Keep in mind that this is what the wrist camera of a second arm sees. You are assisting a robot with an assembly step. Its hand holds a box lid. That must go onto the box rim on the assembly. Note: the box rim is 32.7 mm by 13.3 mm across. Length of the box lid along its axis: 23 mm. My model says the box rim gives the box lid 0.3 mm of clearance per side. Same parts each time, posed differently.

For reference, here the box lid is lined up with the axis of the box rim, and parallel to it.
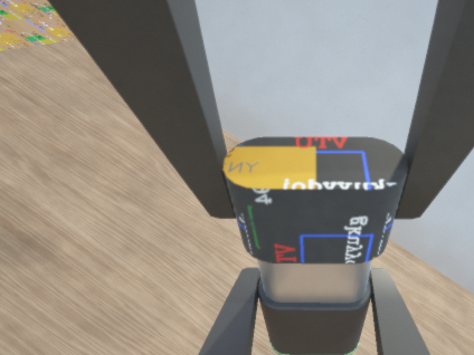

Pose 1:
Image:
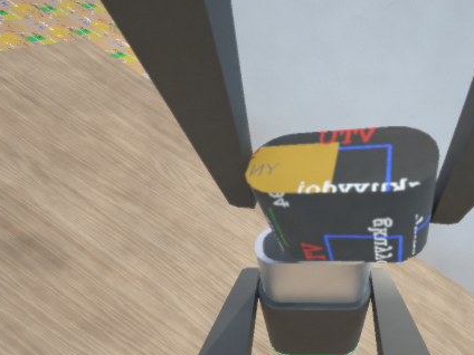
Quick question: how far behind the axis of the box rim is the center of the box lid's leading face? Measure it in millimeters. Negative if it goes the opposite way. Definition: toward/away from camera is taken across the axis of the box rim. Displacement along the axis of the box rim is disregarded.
-0.4

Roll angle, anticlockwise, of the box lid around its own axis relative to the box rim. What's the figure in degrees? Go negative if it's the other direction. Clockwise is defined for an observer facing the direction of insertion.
-10

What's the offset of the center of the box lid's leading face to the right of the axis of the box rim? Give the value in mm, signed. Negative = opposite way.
8.7

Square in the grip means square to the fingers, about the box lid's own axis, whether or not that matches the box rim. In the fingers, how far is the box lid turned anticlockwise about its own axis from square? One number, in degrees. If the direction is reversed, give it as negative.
-3

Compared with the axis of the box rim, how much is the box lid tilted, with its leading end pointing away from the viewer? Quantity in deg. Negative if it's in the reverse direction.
5
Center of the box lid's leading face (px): x=348, y=231

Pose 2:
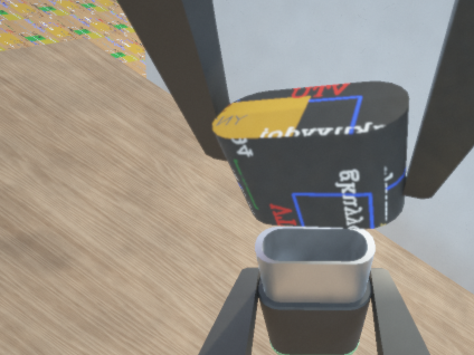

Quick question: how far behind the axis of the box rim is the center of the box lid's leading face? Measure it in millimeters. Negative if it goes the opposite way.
2.5

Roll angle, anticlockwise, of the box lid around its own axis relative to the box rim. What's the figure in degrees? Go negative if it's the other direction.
-13

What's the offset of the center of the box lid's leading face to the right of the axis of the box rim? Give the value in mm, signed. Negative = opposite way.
2.2

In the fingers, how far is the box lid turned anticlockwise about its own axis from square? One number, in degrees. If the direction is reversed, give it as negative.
5
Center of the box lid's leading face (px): x=324, y=200

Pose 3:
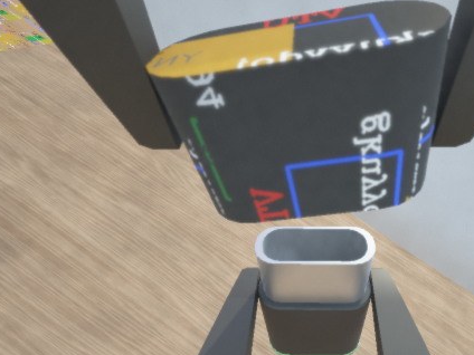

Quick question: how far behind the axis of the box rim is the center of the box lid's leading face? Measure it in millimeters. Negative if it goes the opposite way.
-9.6

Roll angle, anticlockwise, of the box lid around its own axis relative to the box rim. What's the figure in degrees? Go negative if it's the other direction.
2

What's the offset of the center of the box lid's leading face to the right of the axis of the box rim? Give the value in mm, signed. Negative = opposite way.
0.2

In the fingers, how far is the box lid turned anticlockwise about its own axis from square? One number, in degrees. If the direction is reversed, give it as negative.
1

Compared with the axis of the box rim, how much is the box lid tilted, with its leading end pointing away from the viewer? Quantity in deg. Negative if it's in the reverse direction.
-1
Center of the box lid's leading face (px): x=315, y=182

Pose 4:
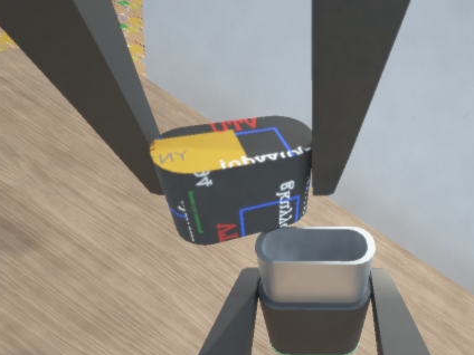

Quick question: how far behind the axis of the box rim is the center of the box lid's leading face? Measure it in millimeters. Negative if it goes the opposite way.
13.6

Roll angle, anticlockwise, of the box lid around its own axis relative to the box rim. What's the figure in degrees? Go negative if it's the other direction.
25

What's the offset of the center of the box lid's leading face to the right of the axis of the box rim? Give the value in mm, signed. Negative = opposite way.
-18.5

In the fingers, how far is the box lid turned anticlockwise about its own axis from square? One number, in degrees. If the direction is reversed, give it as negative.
25

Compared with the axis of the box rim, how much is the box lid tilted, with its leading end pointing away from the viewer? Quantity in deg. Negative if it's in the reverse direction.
1
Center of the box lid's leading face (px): x=244, y=212

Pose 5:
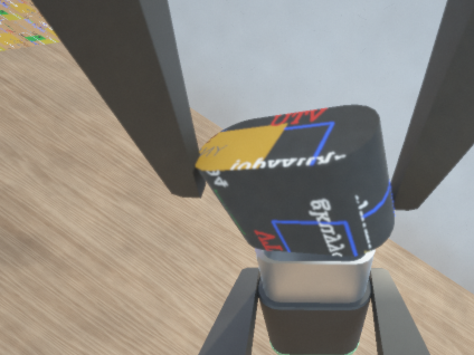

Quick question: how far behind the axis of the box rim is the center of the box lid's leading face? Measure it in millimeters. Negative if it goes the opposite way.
-3.0

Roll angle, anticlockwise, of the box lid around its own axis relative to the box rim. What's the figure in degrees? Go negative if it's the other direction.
-19

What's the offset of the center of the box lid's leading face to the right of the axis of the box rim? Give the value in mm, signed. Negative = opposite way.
-0.1

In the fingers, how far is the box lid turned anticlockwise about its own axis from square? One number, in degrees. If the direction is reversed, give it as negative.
-19

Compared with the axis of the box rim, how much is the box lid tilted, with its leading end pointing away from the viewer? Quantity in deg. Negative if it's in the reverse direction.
-2
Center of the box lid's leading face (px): x=314, y=224

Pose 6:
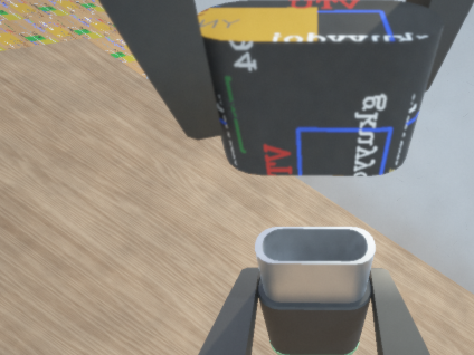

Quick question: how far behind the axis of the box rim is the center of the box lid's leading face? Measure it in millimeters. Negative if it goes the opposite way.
3.2

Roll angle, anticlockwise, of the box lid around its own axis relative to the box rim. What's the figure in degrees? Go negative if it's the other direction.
0

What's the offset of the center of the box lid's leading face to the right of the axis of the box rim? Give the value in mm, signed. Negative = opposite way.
0.1

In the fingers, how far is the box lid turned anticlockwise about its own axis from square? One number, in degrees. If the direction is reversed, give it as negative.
-24

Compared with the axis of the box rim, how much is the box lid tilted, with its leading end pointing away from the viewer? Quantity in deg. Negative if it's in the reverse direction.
3
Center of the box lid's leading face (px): x=315, y=148

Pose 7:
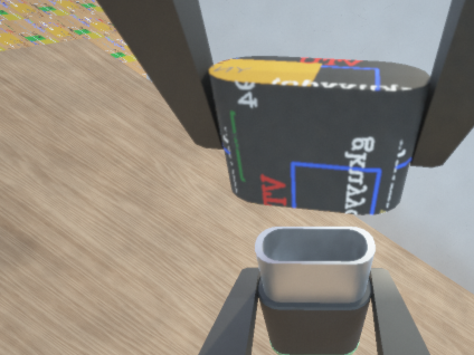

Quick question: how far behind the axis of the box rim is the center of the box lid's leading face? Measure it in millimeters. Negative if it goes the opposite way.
0.0

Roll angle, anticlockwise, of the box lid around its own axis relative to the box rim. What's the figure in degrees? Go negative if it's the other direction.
-8

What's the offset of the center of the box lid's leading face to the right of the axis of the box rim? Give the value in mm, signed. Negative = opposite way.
0.0

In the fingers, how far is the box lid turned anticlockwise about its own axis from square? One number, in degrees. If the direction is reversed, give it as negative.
0

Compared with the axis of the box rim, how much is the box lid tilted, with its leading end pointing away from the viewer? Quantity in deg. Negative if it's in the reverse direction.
-7
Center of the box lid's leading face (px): x=315, y=186
